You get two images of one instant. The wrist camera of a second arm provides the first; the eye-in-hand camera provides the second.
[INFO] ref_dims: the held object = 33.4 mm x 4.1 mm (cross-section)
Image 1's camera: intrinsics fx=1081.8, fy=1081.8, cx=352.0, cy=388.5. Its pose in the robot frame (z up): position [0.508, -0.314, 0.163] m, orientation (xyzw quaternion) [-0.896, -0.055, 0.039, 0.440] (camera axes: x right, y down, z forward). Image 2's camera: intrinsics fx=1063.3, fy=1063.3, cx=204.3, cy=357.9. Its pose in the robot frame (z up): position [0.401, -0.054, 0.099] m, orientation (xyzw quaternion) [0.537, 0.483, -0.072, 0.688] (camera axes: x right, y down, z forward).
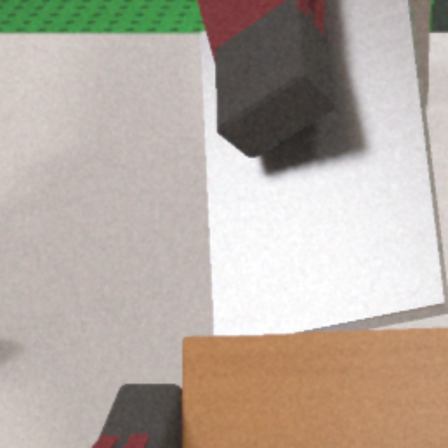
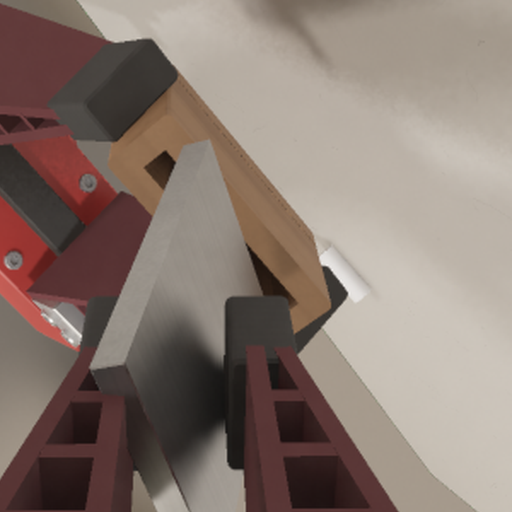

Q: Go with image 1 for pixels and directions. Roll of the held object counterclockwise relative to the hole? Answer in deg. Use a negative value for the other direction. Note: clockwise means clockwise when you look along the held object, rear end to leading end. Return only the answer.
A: -21.4
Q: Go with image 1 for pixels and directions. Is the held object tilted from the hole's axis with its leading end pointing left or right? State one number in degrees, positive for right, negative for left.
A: 0.3
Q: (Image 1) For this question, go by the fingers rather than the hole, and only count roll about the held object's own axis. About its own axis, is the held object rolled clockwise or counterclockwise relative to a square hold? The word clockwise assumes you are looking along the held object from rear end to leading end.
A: counterclockwise
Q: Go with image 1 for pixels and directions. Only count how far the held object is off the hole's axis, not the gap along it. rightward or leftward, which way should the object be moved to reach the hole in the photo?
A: rightward
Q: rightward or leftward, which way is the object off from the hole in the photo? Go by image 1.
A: leftward
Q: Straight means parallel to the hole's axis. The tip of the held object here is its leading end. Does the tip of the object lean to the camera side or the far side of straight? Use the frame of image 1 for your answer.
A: It leans to the far side, by 12.9°.
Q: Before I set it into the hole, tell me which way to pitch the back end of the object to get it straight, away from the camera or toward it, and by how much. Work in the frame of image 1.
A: Away from the camera by 12.9°
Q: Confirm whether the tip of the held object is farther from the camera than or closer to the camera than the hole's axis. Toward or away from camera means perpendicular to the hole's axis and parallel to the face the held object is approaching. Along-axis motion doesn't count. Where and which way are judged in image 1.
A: farther
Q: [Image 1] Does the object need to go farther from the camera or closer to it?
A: Closer to the camera, by 2.0 mm.
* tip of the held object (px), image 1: (331, 331)
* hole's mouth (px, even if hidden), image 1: (341, 357)
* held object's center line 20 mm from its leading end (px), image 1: (320, 203)
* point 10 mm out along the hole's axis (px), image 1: (336, 297)
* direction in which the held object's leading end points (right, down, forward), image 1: [0.08, 0.95, -0.31]
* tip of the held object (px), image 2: (231, 240)
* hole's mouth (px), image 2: (223, 238)
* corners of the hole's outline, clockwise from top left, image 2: (143, 167), (165, 149), (298, 303), (277, 318)
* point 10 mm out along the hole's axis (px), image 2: (225, 265)
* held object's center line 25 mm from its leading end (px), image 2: (202, 335)
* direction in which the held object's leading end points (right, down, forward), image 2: [0.17, -0.60, 0.78]
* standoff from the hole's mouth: 5.6 mm
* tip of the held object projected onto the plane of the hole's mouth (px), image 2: (229, 225)
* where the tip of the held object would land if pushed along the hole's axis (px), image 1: (333, 365)
